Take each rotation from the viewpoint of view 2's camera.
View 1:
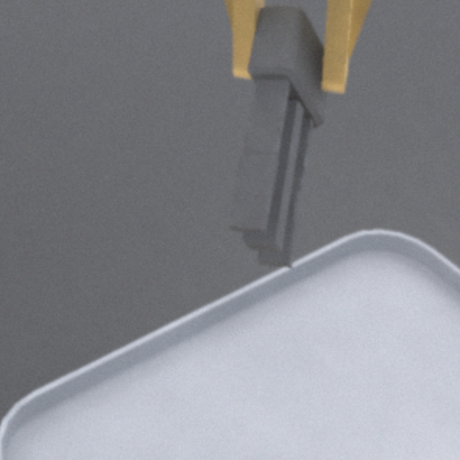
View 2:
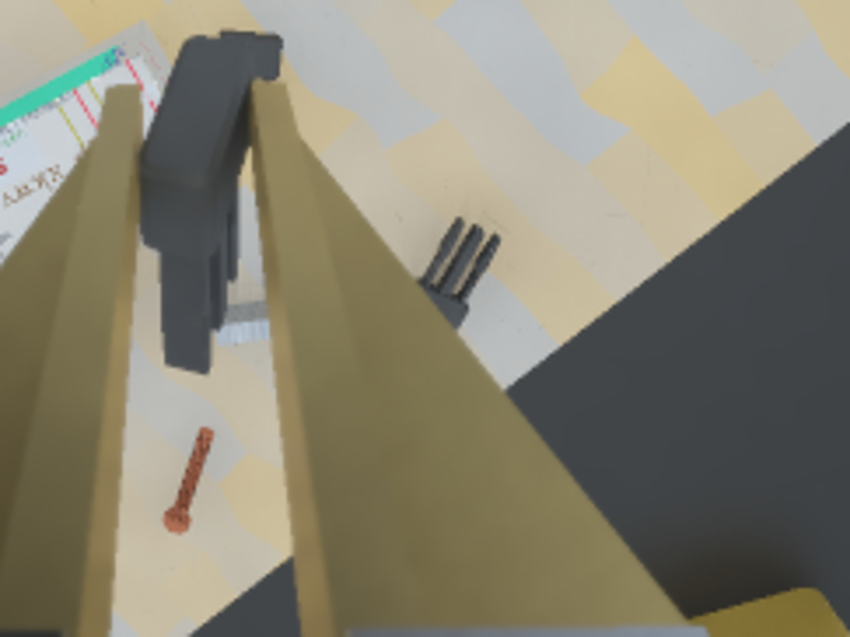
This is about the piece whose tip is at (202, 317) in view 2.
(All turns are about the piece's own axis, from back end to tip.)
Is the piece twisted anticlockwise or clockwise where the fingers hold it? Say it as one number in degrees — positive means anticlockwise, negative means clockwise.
-16
